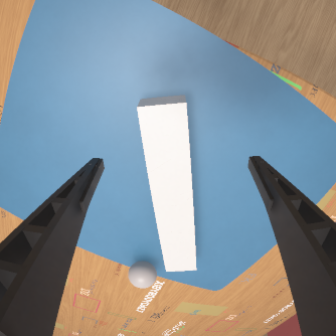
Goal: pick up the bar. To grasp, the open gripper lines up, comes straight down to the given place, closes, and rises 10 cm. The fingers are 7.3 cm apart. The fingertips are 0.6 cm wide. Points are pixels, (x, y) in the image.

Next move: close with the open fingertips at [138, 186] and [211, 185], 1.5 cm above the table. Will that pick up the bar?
Yes
